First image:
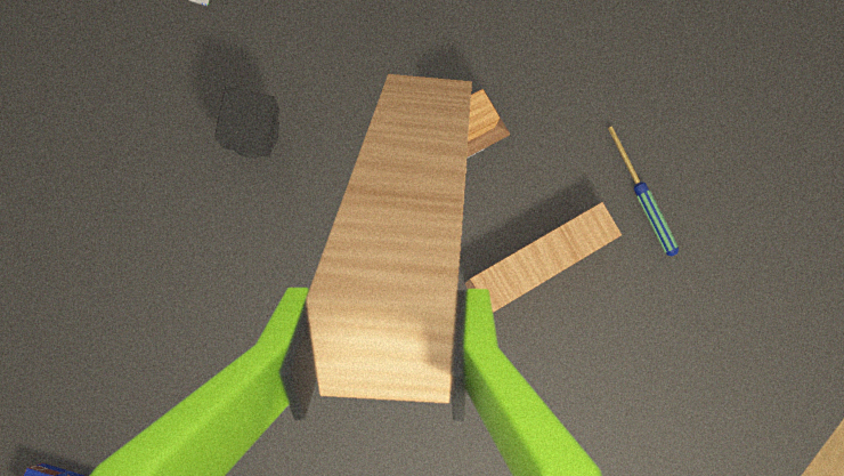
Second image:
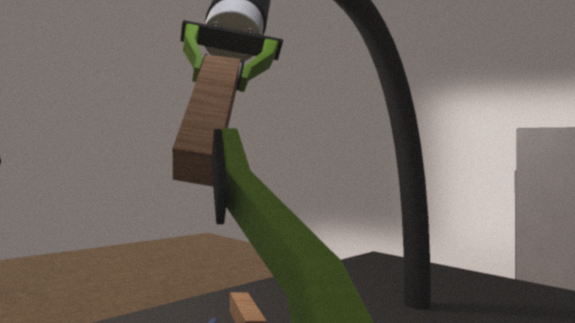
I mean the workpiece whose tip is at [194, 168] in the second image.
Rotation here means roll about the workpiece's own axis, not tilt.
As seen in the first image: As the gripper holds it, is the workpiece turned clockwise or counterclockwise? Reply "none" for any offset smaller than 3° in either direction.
Clockwise

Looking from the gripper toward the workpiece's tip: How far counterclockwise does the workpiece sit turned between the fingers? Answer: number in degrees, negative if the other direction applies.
-5

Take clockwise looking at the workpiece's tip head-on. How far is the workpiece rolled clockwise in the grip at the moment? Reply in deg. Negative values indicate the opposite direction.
-5
